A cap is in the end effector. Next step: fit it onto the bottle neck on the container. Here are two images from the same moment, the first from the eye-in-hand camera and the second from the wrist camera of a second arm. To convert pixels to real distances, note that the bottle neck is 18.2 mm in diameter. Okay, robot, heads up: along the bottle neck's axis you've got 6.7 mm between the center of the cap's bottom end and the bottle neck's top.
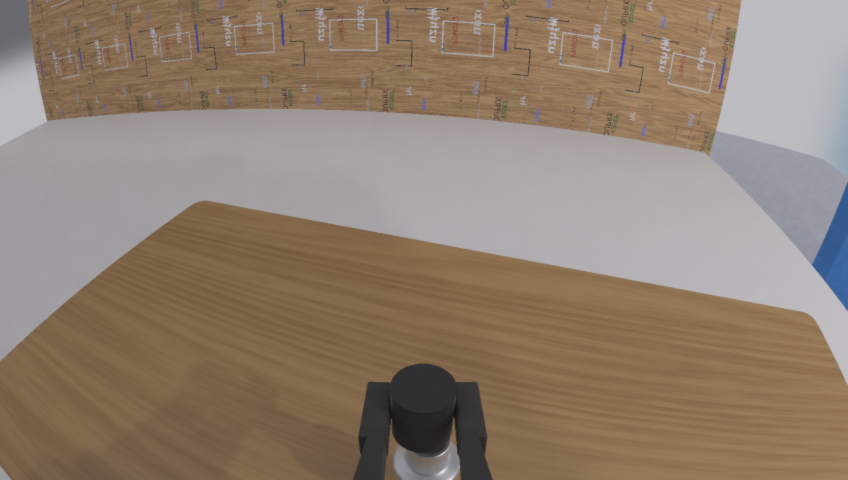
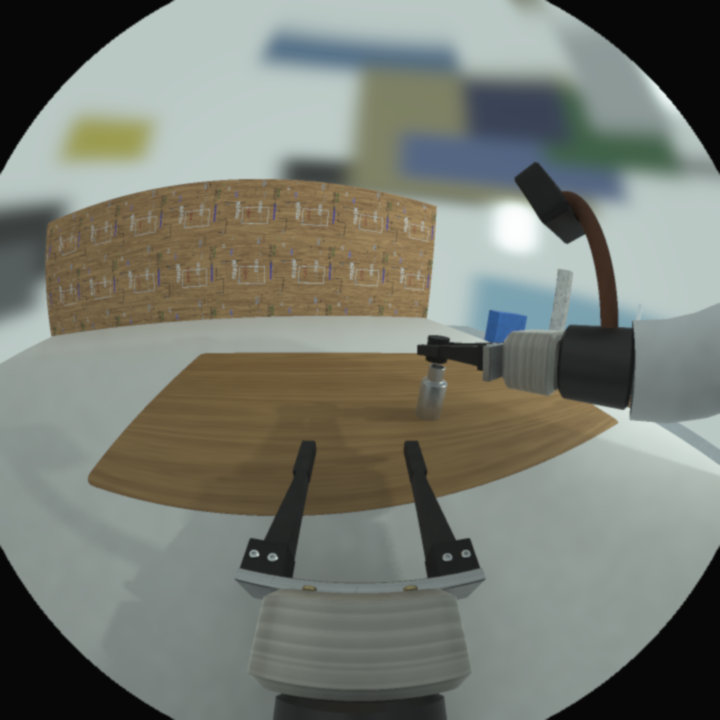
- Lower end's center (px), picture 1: (421, 428)
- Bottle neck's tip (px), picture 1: (428, 438)
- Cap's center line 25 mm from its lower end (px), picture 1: (423, 387)
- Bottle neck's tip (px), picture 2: (437, 366)
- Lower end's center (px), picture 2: (436, 360)
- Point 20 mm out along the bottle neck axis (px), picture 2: (440, 348)
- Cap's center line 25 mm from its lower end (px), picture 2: (438, 337)
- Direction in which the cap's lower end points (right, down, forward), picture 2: [-0.04, 0.96, 0.28]
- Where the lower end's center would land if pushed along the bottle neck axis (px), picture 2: (435, 366)
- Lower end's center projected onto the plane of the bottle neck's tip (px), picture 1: (421, 437)
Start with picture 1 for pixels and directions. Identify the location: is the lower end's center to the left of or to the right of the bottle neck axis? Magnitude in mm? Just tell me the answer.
Left, 2.9 mm
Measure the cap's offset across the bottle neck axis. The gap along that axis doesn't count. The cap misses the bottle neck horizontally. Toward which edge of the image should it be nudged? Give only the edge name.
right
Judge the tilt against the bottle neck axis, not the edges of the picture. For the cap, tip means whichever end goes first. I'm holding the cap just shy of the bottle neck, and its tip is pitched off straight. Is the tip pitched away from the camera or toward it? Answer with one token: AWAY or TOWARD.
TOWARD
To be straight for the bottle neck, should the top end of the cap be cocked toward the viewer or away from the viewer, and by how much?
Toward the viewer, 3.0°
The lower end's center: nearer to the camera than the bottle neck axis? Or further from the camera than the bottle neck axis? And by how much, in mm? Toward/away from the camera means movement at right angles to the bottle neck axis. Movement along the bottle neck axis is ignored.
Further, 0.4 mm
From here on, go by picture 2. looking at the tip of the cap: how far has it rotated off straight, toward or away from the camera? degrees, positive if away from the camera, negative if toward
-1.9°
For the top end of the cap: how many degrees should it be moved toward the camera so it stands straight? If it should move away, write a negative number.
+1.9°
